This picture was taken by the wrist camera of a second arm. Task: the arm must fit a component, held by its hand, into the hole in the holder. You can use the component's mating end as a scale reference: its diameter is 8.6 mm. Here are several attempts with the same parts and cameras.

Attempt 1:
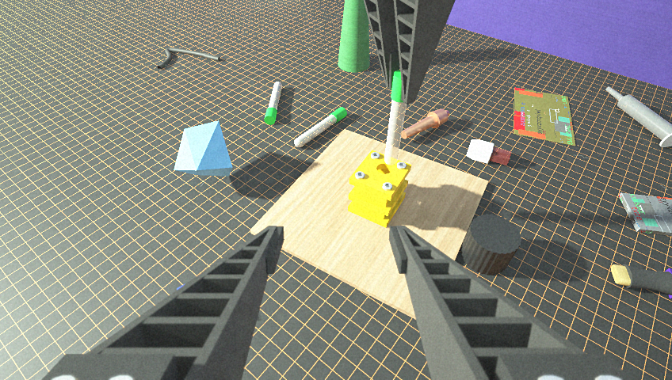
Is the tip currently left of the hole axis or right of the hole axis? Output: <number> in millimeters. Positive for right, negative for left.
+4

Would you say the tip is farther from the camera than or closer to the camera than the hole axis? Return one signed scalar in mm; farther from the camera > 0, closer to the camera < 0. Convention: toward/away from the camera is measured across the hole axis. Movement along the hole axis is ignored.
-5

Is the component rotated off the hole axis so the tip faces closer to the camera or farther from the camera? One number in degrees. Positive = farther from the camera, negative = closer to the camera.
0
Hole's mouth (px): (384, 168)

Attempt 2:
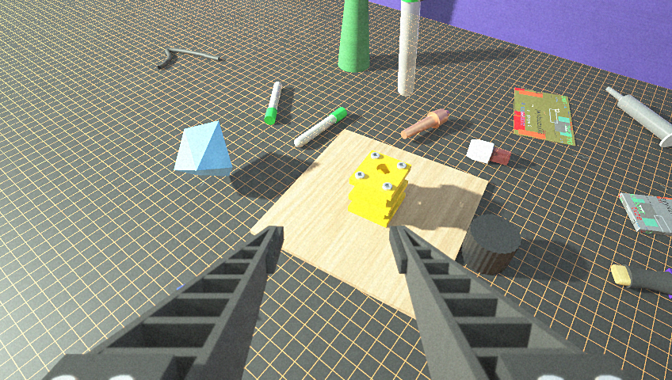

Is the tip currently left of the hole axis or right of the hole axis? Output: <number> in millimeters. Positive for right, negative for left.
+6

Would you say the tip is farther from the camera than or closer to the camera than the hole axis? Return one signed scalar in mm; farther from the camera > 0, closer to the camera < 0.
-12

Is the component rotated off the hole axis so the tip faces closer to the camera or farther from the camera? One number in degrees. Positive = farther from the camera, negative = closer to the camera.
+4
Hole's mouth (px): (384, 168)

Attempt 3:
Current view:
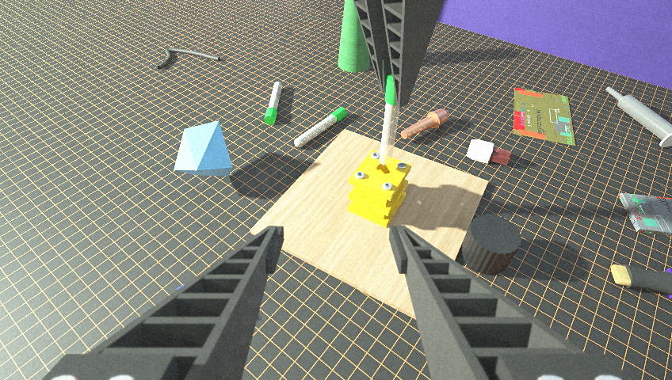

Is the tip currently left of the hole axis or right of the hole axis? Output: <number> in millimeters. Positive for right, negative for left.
0

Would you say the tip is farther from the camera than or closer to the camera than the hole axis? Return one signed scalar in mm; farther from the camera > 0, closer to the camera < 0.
0

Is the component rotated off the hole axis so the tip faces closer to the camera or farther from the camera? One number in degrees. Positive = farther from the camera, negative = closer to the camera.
0
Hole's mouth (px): (384, 168)

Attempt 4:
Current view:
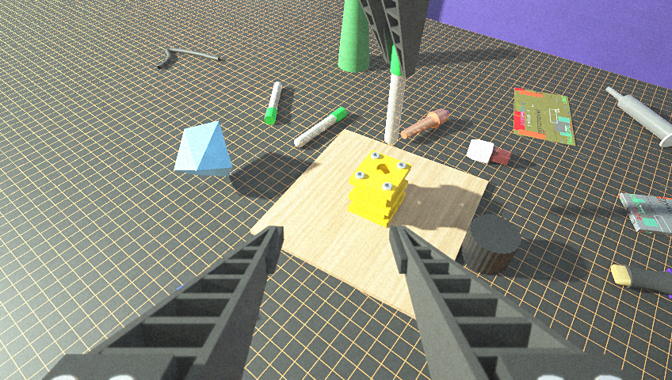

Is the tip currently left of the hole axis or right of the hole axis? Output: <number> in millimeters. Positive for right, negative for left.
+2

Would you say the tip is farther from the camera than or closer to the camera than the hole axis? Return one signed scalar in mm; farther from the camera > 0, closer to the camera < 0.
0

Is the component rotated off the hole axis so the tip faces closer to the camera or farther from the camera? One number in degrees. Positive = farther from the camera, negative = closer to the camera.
-1
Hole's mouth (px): (384, 168)
